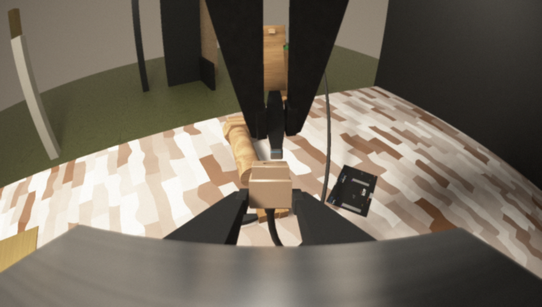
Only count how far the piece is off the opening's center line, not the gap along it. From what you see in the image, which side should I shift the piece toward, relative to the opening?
The left
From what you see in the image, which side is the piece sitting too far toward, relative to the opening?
The right
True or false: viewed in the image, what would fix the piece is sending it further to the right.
False
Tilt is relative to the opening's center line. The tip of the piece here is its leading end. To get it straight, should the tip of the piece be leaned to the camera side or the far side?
Lean it 11.2° to the camera side.
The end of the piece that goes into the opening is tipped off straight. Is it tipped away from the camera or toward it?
away
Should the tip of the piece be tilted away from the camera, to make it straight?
No
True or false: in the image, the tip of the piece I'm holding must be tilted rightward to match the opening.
False
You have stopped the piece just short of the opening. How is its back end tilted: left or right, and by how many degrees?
Left, 2.6°
